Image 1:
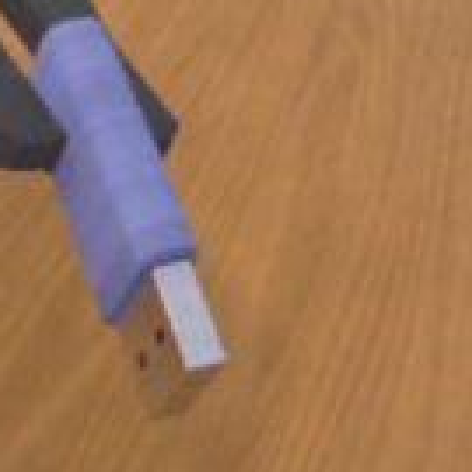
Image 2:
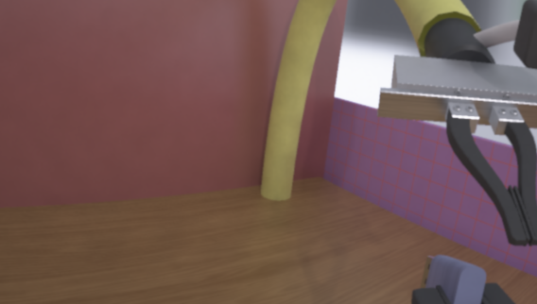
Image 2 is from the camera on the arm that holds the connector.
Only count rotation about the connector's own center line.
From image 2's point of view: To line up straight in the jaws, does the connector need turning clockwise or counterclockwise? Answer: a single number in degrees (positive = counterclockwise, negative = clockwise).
11

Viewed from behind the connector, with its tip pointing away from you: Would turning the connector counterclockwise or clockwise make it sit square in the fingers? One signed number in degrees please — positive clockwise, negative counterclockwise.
-11

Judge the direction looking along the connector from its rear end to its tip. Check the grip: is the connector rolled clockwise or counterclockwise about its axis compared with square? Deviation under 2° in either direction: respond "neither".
Clockwise

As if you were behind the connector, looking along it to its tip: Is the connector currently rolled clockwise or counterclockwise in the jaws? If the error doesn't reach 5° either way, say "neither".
Clockwise
